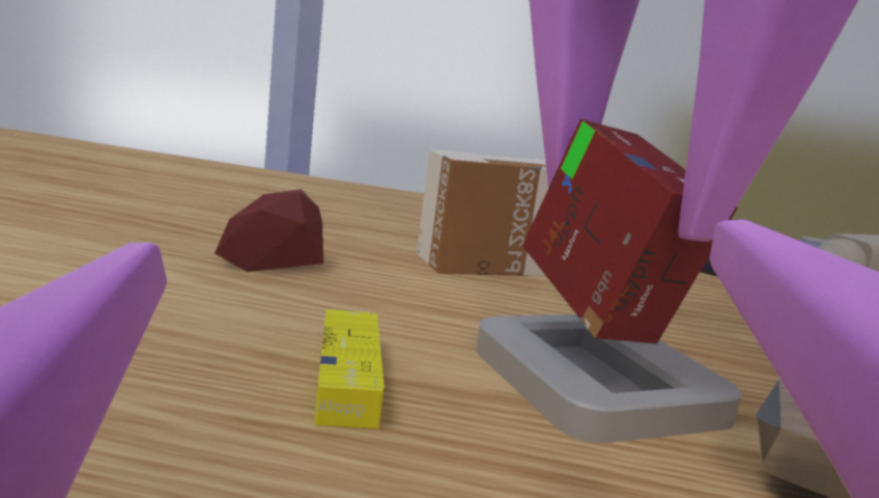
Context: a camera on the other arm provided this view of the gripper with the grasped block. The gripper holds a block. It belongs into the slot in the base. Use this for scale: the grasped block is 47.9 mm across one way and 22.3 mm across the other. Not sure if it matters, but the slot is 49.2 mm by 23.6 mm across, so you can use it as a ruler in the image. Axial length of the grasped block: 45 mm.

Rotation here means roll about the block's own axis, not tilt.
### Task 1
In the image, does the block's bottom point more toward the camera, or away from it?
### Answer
Away
